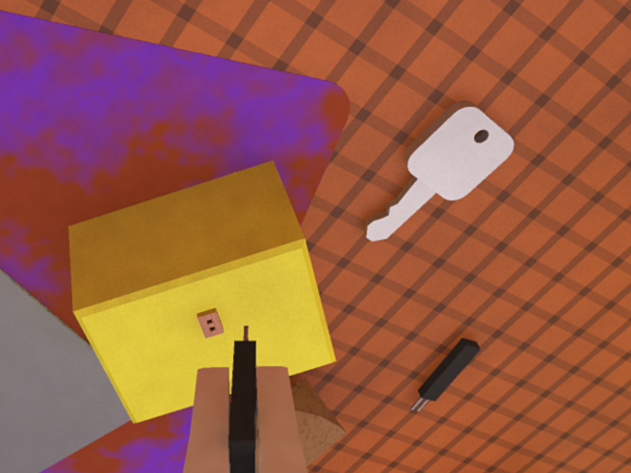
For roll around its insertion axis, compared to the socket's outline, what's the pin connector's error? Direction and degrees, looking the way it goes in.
Clockwise 14°

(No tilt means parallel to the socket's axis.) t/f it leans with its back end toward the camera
true

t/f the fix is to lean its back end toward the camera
false

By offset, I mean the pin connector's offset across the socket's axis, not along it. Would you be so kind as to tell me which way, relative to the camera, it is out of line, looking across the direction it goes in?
Toward the camera

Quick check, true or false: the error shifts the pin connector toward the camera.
True

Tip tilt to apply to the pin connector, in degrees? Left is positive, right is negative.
+9°

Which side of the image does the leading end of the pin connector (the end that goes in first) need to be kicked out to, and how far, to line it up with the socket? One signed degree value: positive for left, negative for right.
9°
